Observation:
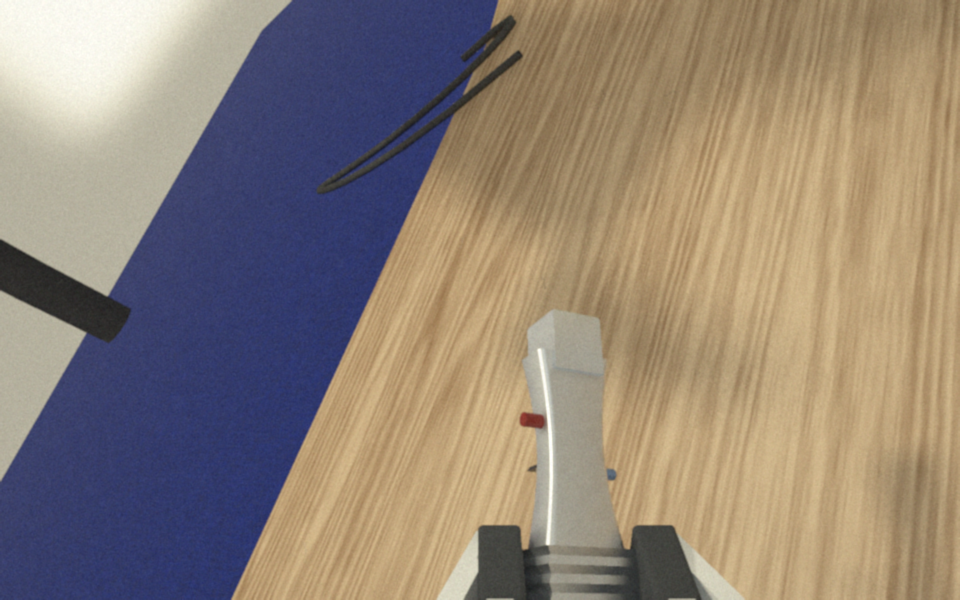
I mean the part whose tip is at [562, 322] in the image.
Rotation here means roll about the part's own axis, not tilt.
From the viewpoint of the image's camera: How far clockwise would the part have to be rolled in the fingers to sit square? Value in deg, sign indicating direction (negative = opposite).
-24.5
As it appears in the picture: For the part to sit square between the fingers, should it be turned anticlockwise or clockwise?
anticlockwise
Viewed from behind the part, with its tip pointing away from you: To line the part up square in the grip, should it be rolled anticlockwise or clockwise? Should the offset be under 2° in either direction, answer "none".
anticlockwise
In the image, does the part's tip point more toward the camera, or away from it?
away
